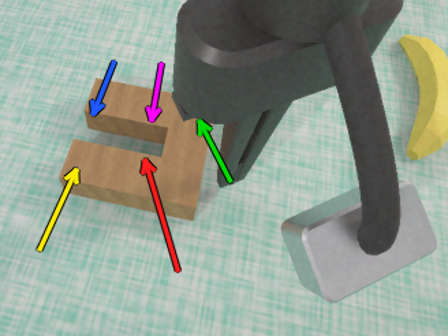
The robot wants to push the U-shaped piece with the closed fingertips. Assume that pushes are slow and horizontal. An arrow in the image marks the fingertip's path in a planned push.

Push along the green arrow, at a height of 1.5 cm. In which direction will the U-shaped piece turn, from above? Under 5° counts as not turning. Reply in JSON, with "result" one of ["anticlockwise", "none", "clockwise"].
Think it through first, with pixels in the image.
The push goes from (230, 180) to (199, 121).
In the image, it goes mostly up.
The center of mass is at (147, 147).
The push's line passes right of the center of mass.
Pushing up, right of the center of mass, turns it counterclockwise.
Answer: {"result": "anticlockwise"}
